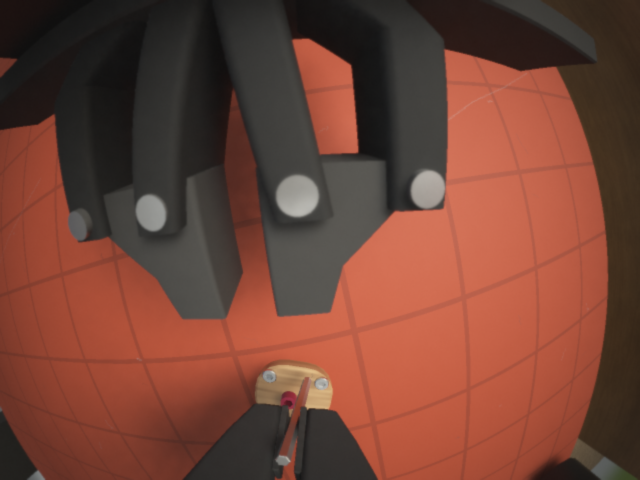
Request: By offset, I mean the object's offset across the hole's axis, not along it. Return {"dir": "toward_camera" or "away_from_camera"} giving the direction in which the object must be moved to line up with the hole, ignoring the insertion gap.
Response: {"dir": "away_from_camera"}
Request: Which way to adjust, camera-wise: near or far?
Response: Far.
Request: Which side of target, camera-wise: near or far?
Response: Near.
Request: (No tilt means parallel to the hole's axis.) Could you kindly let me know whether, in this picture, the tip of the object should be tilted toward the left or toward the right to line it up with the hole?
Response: The tip should be tilted toward the left.
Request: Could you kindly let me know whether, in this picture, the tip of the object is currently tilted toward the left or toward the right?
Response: The tip is tilted toward the right.
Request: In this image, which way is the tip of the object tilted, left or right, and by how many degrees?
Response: Right, 6 degrees
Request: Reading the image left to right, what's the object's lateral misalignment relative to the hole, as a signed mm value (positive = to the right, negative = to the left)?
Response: +6.4 mm
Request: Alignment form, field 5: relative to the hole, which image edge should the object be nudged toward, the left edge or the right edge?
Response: Left edge
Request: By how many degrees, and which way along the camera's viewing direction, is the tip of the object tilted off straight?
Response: 8° away from the camera
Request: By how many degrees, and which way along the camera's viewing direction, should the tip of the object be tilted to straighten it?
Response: 8° toward the camera
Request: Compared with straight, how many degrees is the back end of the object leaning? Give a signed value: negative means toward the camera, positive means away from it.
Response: -8°
